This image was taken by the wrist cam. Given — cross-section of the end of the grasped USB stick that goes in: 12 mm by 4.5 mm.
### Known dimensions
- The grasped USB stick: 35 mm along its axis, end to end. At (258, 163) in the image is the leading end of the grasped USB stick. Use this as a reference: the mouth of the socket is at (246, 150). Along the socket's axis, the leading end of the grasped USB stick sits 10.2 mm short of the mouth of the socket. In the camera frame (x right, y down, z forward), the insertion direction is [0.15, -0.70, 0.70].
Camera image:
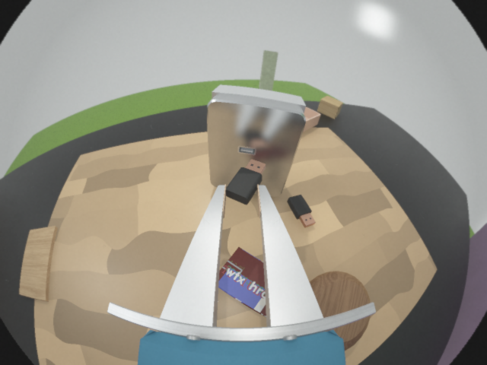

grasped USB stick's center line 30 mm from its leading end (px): (239, 192)
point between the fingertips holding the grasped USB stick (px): (241, 188)
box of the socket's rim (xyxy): [238, 146, 255, 154]
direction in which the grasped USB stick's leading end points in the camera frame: [0.47, -0.69, 0.55]
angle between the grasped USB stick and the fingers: 30°
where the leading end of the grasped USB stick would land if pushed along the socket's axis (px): (259, 155)
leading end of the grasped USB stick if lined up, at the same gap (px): (245, 158)
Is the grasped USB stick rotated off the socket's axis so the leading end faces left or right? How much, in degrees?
right, 19°
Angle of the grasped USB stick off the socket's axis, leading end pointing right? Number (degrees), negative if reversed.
19
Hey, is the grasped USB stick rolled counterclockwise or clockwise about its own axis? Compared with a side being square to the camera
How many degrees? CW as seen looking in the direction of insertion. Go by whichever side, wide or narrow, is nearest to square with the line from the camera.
counterclockwise, 21°
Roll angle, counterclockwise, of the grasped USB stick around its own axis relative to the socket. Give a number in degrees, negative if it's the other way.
5
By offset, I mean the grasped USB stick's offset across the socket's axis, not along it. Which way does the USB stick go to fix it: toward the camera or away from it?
Toward the camera, 2.7 mm.
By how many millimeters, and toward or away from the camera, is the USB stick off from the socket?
2.7 mm away from the camera.
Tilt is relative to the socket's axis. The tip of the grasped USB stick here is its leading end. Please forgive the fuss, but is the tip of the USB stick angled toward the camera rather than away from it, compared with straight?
Yes
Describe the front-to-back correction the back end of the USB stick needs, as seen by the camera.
Leaning toward the camera
